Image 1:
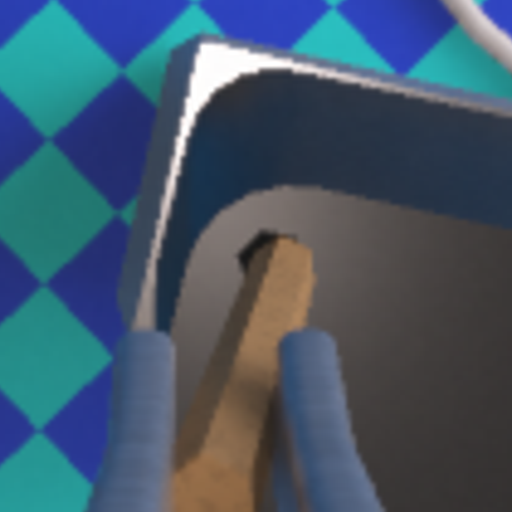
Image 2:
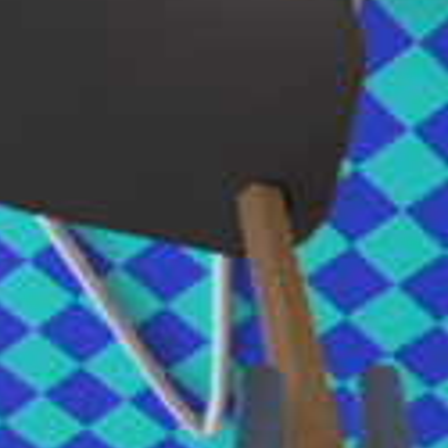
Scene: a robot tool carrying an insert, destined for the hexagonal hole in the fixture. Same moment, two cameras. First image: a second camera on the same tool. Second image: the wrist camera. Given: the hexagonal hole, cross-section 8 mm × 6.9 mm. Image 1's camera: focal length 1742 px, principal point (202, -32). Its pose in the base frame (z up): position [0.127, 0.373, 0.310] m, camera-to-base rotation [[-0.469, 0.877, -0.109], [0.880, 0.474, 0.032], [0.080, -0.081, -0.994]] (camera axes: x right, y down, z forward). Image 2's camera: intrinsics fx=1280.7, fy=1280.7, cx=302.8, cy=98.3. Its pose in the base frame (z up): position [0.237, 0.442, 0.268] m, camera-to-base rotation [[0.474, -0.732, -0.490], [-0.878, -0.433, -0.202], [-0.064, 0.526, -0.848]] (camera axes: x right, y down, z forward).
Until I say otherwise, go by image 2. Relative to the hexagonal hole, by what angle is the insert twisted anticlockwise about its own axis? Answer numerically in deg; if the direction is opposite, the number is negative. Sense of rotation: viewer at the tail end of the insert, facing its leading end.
-10
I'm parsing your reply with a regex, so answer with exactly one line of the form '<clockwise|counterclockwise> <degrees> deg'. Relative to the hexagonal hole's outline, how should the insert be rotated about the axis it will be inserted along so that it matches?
counterclockwise 10 deg
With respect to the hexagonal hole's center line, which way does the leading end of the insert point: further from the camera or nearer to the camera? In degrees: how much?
10° nearer
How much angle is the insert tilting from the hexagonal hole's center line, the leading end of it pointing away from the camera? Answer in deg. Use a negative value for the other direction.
-10
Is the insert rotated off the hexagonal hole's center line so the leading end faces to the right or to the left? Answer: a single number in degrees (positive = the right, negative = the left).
-8
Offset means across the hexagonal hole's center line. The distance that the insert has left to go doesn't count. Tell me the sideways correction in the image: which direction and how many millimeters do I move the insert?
Right, 1.4 mm
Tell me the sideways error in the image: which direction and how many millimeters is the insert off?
Left, 1.4 mm
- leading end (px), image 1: (284, 267)
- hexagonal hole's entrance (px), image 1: (271, 261)
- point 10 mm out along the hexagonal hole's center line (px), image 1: (275, 299)
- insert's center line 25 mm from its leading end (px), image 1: (265, 324)
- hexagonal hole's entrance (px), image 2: (269, 203)
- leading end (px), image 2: (260, 203)
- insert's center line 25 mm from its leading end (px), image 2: (280, 296)
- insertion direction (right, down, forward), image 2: [-0.01, -0.24, 0.97]
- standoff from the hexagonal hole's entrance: 0.8 mm
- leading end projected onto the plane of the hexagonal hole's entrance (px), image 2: (260, 201)
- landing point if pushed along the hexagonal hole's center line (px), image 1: (283, 264)
